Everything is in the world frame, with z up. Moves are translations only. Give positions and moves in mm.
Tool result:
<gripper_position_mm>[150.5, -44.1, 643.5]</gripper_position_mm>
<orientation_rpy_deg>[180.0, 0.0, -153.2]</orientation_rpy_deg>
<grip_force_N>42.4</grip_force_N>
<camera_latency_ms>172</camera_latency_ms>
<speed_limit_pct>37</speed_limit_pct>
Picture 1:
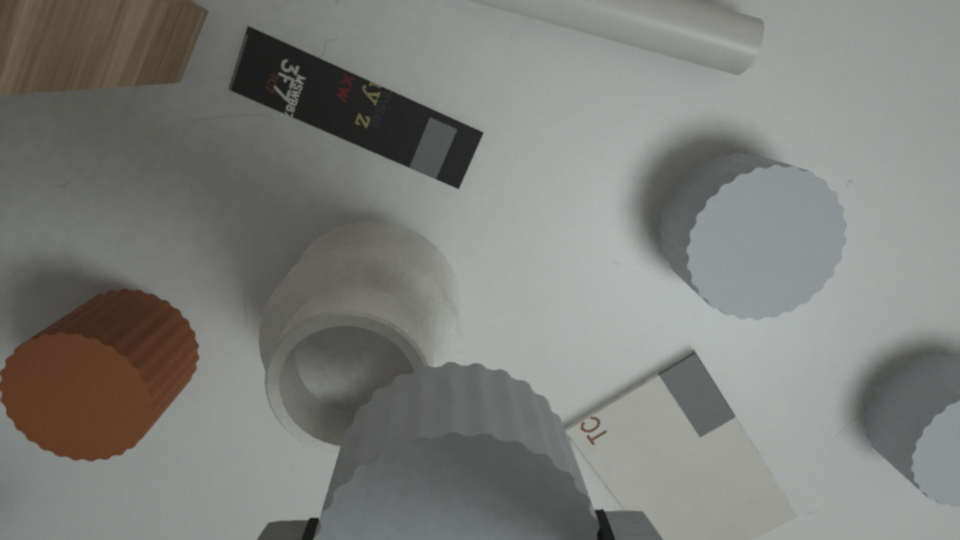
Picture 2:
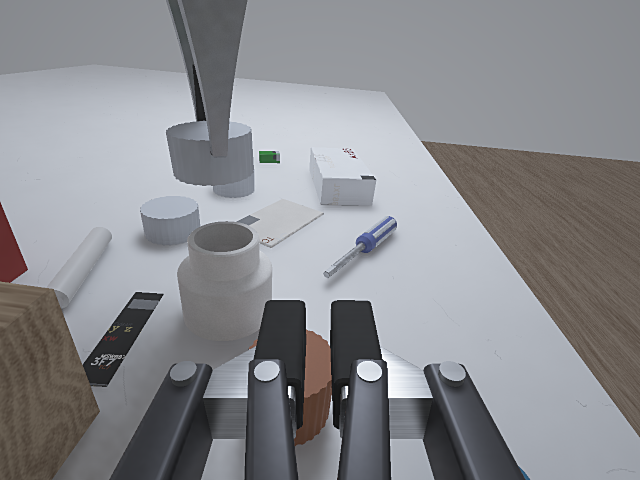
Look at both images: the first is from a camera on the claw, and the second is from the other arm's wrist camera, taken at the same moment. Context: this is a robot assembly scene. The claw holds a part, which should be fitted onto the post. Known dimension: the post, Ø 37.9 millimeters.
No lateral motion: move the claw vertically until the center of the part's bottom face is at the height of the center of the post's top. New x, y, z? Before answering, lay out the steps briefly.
Now at [150.5, -44.1, 643.5]
Move by [0.0, 0.0, -28.4]
x: 150.5 + 0.0 = 150.5
y: -44.1 + 0.0 = -44.1
z: 643.5 - 28.4 = 615.1
So: [150.5, -44.1, 615.1]
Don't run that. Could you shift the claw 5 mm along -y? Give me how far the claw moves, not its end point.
[0.0, -5.0, 0.0]
